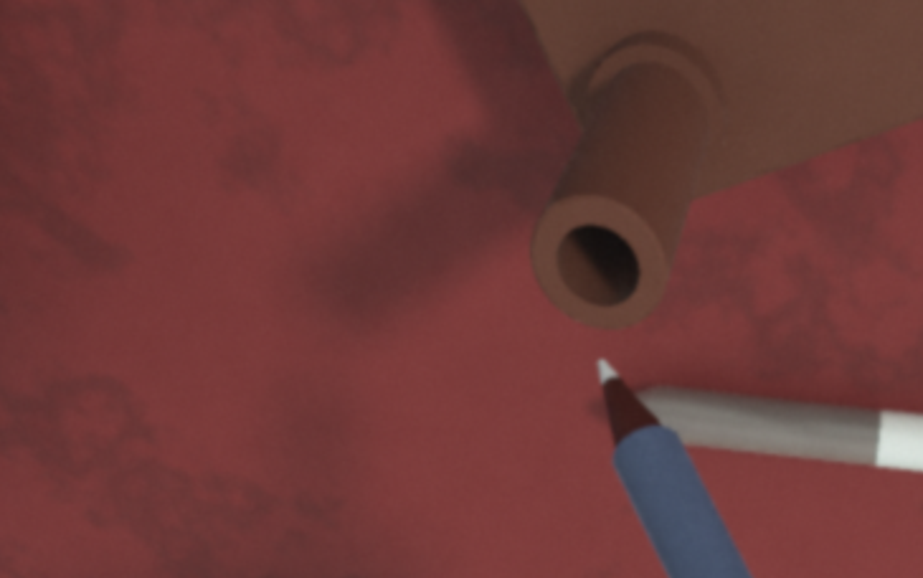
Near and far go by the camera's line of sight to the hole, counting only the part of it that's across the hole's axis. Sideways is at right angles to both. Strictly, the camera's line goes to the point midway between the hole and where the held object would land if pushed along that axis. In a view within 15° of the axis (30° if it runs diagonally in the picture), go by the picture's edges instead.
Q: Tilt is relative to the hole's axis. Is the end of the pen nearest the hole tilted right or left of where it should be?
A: left
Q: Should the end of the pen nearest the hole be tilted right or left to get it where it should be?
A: right
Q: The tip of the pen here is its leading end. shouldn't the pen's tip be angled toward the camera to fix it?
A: no
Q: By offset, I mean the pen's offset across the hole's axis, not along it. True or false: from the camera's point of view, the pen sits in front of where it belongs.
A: False
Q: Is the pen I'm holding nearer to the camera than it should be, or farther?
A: It's farther than it should be.
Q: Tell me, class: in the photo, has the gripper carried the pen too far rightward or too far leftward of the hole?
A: It has carried it too far rightward.
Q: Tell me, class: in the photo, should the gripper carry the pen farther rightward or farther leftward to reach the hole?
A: It should carry it farther leftward.
